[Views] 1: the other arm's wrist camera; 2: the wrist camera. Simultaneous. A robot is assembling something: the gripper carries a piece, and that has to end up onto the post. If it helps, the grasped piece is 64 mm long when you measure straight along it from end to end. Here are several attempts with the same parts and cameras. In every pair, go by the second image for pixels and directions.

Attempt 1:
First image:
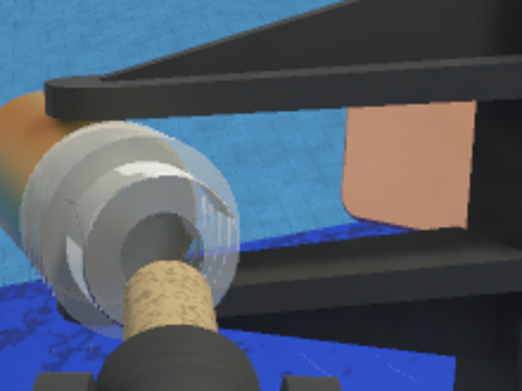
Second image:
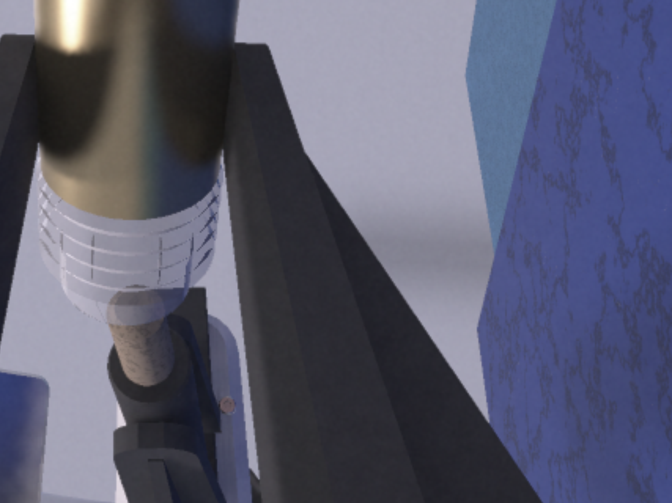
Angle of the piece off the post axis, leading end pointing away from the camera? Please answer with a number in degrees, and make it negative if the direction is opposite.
-13
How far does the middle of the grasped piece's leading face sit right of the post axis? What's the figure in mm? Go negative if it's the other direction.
0
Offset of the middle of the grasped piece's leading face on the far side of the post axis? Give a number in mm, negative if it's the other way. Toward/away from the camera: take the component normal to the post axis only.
0
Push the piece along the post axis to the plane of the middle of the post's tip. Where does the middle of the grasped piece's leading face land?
(134, 307)
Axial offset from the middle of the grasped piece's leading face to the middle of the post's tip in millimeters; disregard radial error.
11 mm

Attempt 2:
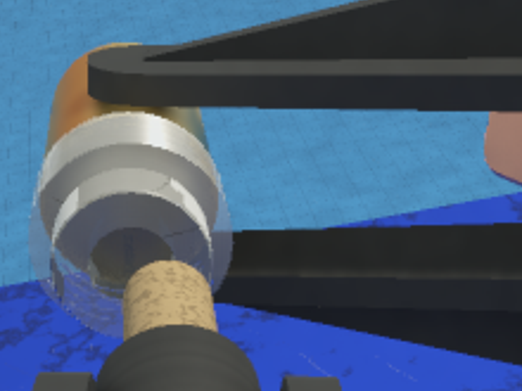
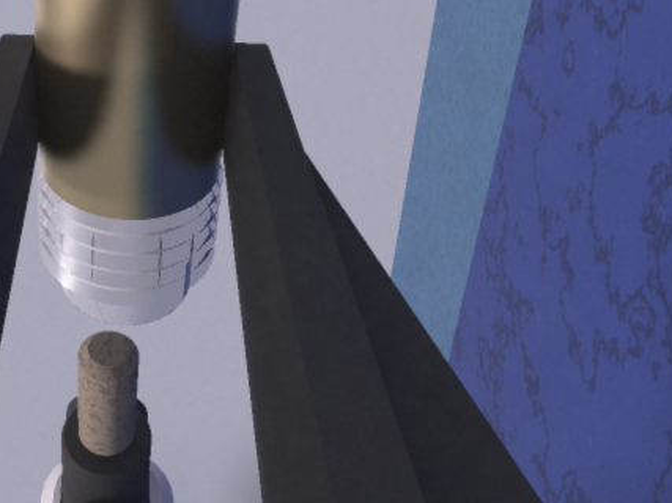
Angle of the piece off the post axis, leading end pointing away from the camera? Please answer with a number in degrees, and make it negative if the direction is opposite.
0
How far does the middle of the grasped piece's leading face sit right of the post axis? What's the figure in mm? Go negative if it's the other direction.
2
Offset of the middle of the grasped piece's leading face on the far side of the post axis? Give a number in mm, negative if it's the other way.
4
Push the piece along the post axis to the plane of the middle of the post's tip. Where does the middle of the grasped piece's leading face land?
(123, 330)
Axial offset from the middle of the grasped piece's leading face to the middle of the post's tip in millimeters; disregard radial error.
13 mm

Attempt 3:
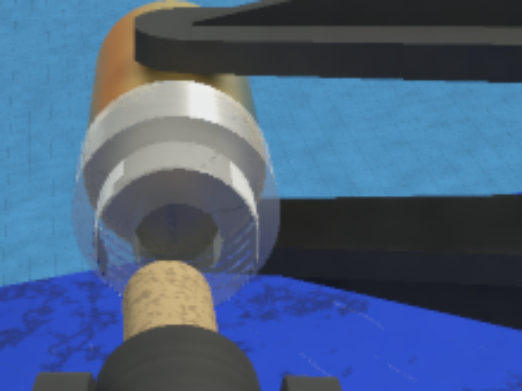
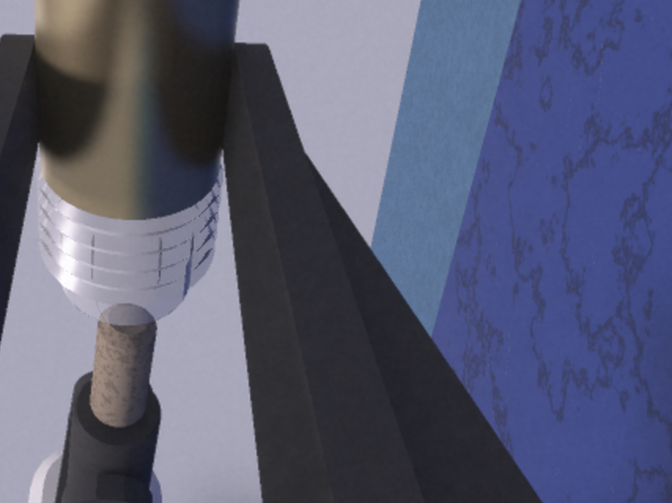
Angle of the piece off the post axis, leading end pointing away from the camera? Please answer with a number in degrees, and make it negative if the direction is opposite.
2
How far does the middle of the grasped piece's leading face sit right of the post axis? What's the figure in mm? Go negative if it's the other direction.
-1
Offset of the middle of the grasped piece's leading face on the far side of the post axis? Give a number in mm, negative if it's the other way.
-2
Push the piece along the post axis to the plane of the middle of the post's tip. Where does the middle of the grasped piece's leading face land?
(119, 326)
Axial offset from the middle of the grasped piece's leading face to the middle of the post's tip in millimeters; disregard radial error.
12 mm

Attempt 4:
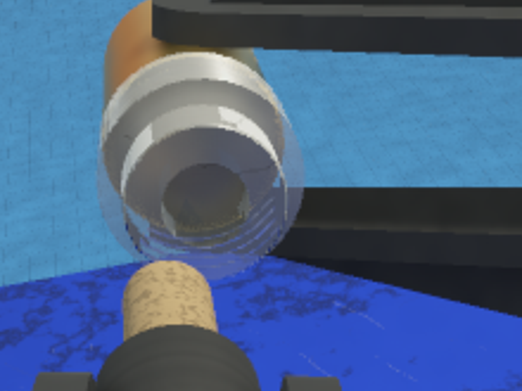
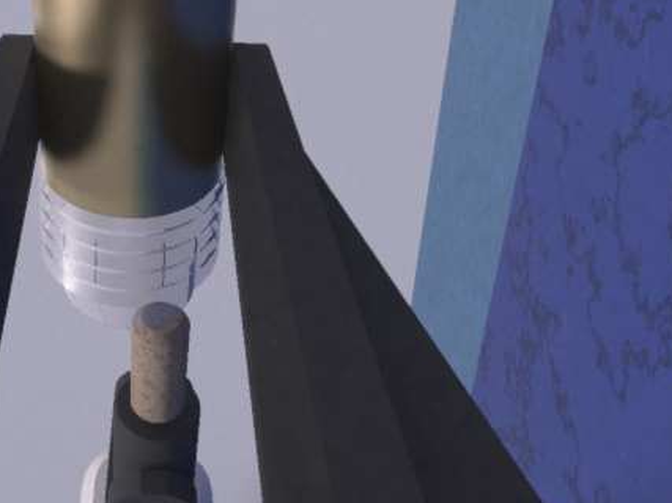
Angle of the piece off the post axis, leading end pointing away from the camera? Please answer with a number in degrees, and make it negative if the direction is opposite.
0
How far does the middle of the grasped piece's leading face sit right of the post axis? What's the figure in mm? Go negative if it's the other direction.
-5
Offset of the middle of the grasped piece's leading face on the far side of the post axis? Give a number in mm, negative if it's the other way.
-5
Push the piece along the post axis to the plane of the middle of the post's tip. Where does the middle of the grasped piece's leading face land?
(128, 340)
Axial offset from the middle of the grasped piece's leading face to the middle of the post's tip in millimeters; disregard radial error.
14 mm

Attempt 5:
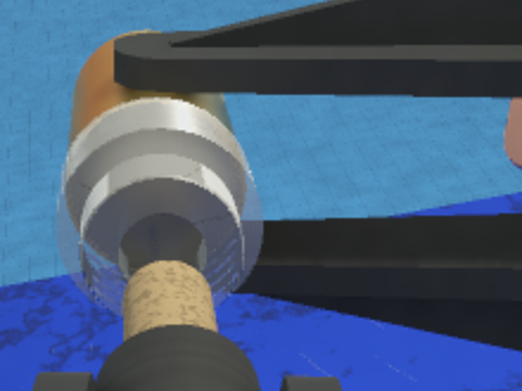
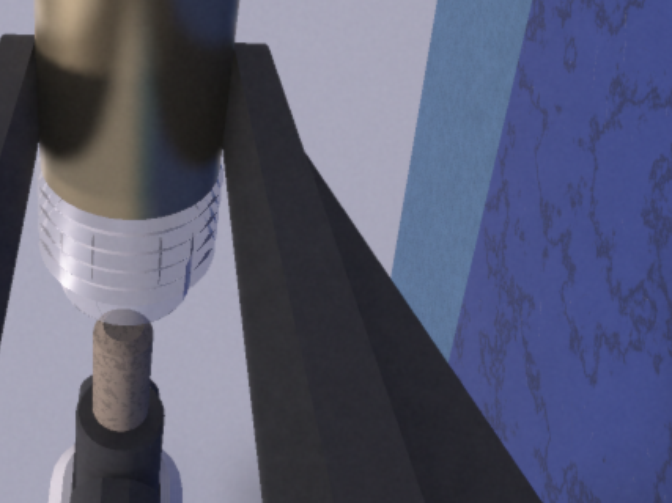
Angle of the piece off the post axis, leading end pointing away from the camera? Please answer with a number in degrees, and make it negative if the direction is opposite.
0
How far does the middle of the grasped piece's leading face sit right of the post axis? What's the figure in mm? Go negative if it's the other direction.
0
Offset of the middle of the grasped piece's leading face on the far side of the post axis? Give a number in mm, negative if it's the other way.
0
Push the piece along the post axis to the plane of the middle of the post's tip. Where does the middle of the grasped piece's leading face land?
(123, 325)
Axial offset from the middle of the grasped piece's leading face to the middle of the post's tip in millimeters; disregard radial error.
12 mm
